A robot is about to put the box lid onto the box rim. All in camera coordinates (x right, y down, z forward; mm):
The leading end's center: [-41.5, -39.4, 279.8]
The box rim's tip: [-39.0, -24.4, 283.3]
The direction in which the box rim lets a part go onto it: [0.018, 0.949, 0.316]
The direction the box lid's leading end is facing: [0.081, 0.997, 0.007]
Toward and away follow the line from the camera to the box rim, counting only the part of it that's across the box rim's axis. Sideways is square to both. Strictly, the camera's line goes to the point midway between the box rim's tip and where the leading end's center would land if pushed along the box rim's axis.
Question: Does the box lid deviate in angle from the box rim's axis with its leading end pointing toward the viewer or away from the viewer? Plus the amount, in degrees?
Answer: 18° toward
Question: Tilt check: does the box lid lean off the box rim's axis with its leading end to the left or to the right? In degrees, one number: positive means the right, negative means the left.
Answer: +1
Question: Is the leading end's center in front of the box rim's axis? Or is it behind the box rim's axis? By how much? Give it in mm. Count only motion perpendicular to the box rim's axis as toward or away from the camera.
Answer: 2 mm behind
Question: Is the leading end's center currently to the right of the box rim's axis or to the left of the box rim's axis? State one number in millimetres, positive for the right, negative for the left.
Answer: -2
